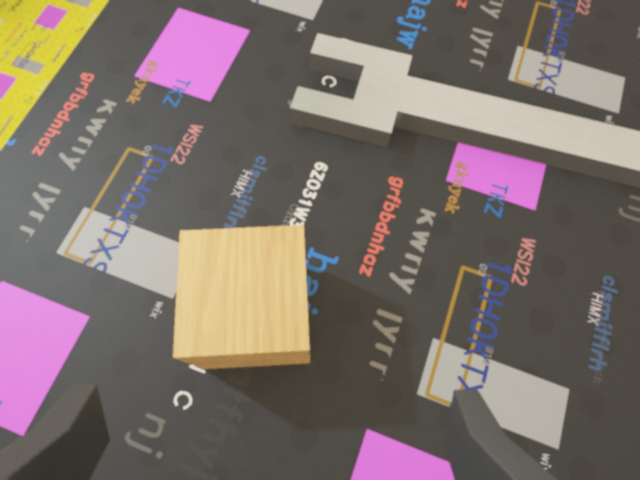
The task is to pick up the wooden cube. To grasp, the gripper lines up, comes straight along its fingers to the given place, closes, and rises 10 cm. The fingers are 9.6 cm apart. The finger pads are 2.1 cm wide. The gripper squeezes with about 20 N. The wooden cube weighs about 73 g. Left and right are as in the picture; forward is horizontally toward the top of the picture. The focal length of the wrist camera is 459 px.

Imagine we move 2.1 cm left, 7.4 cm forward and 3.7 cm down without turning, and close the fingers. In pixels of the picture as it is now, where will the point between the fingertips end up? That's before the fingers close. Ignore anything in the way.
[239, 221]

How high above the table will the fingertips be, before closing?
4.7 cm

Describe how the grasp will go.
It's held firmly, and lifts cleanly.

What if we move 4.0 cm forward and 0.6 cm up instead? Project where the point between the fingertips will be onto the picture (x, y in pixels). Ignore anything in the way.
[279, 271]

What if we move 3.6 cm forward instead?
[280, 289]

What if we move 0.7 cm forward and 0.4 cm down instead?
[278, 390]

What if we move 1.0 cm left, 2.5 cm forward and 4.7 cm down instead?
[261, 345]

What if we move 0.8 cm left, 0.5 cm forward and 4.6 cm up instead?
[215, 393]

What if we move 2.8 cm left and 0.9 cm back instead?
[172, 452]

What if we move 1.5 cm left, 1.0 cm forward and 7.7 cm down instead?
[256, 389]

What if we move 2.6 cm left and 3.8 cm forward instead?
[195, 284]
